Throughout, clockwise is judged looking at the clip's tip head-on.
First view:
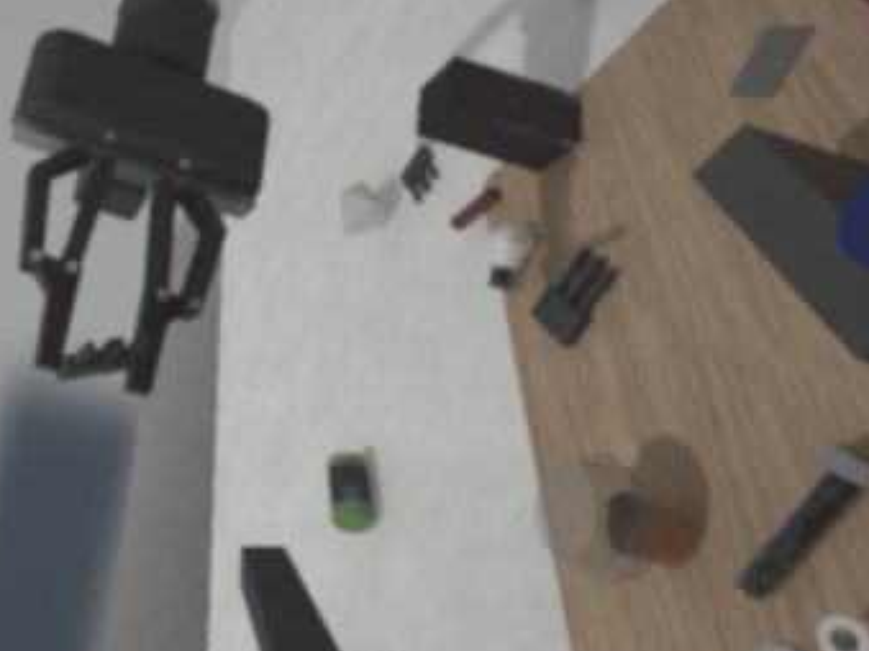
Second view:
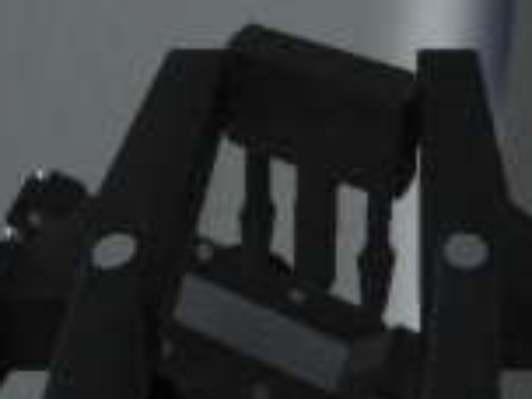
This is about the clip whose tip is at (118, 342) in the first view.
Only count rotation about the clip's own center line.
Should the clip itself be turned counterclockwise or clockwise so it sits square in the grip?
Clockwise
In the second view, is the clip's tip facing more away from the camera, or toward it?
Away
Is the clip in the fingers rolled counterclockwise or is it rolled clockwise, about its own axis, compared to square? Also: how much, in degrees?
23 deg counterclockwise
